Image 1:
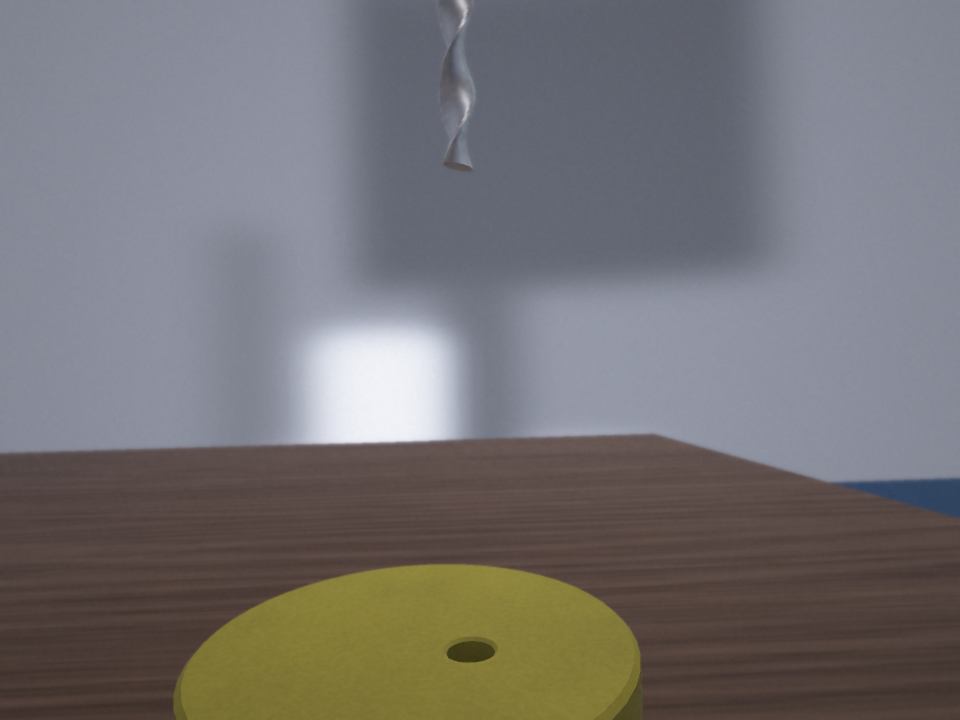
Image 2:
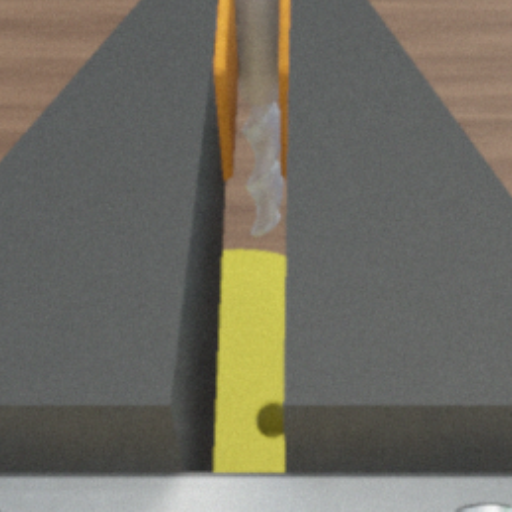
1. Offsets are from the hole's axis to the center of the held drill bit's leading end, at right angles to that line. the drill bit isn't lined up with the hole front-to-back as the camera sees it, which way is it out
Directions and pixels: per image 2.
back, away from the camera
